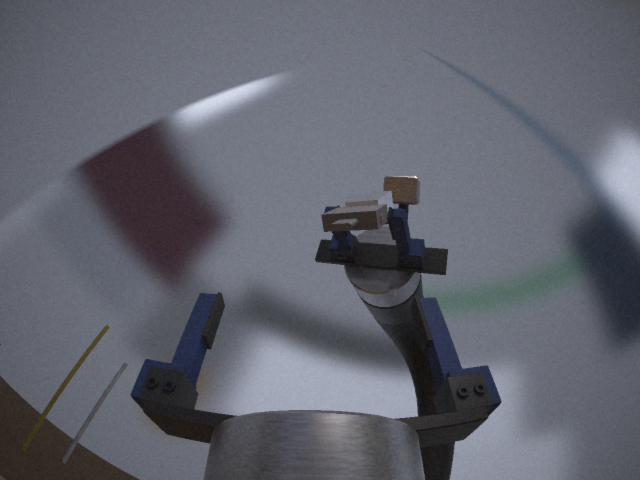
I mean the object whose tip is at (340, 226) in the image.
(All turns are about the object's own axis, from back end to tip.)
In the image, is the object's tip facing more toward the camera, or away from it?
toward
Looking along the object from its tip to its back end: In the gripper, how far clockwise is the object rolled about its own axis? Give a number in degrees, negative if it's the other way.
-6
